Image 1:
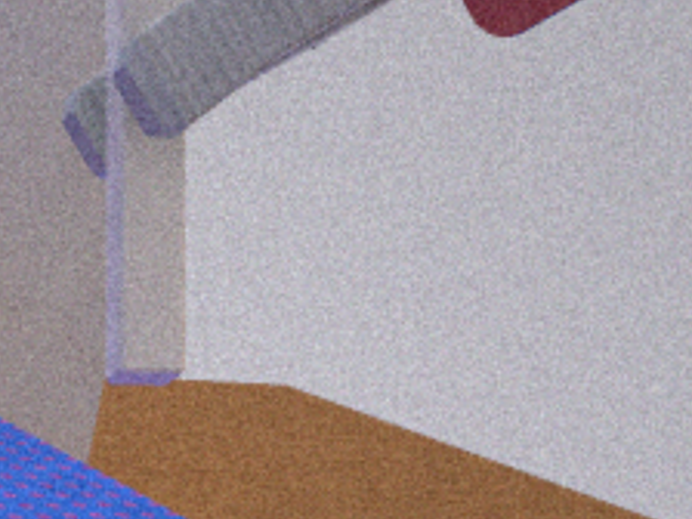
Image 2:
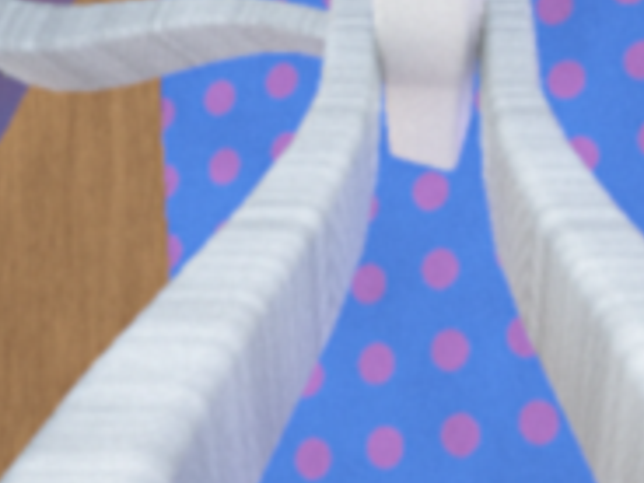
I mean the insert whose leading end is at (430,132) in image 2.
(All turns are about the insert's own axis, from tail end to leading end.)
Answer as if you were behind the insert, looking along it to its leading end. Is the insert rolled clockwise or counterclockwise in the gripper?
clockwise
